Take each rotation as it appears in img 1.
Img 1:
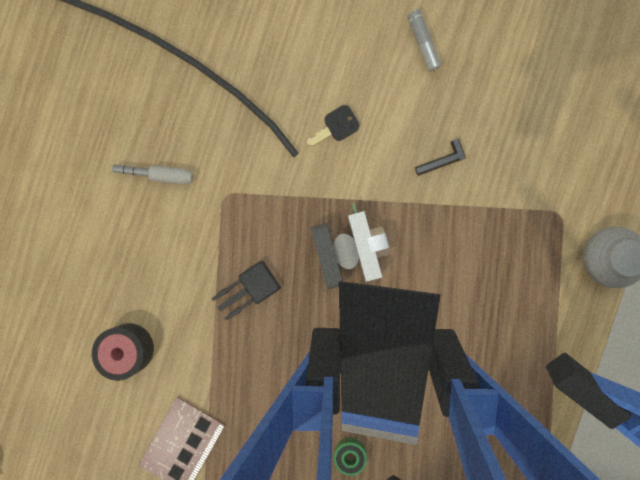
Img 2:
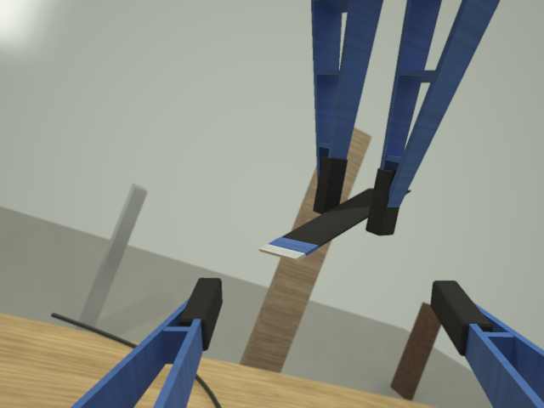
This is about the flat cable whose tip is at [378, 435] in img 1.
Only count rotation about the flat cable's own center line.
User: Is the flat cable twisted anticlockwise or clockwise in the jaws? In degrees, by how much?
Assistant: clockwise, 11°
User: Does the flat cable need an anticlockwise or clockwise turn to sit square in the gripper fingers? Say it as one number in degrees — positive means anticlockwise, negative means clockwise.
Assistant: +11
